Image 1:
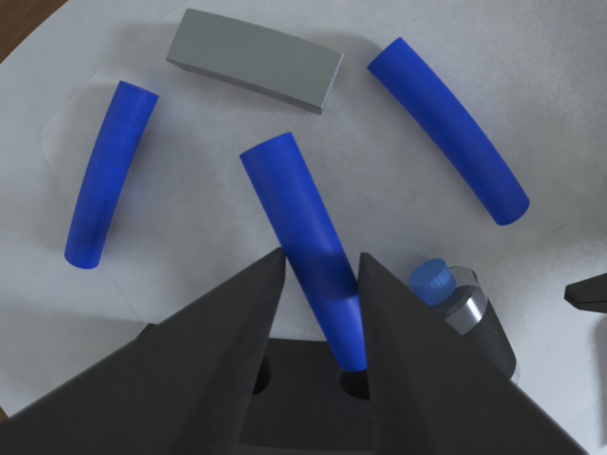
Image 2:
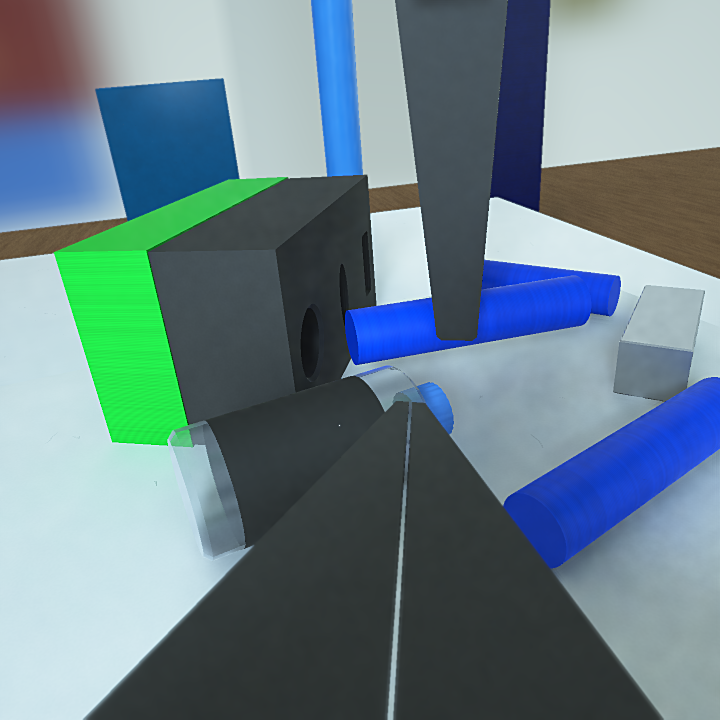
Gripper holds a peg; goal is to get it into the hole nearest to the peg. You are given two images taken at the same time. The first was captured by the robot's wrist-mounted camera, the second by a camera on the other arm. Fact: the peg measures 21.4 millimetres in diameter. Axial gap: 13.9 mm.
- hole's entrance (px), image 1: (368, 379)
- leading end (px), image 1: (361, 355)
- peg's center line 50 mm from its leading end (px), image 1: (316, 256)
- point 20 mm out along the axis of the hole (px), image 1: (374, 343)
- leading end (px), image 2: (351, 337)
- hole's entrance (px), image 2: (313, 343)
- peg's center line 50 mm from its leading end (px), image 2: (471, 318)
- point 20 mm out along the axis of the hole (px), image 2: (364, 343)
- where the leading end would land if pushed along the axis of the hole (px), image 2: (316, 337)
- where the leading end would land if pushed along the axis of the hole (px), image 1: (357, 379)

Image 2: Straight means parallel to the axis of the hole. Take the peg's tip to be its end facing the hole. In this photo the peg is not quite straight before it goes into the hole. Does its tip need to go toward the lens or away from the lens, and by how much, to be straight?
Away from the lens, 25°

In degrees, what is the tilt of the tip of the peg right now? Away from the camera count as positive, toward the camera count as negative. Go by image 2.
-25°

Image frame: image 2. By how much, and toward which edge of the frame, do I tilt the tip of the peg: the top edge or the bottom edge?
10° toward the top edge

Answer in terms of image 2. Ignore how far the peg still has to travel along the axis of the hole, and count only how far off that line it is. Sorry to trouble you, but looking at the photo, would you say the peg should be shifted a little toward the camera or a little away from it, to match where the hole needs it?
toward
